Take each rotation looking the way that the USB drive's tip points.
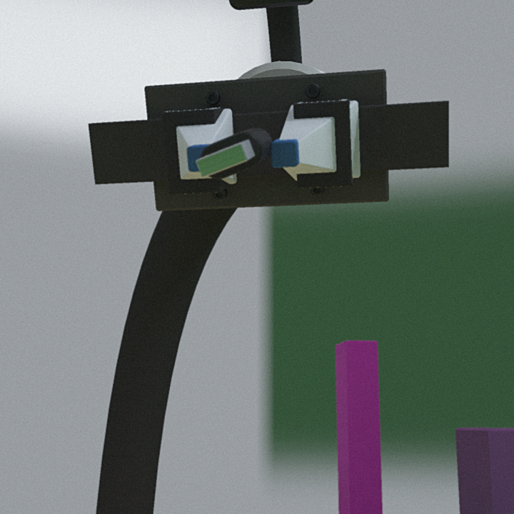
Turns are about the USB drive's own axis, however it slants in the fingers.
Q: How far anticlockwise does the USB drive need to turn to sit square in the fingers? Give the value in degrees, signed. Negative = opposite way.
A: +18

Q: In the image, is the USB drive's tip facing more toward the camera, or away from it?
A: Toward

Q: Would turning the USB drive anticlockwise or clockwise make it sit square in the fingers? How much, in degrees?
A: 18 degrees anticlockwise
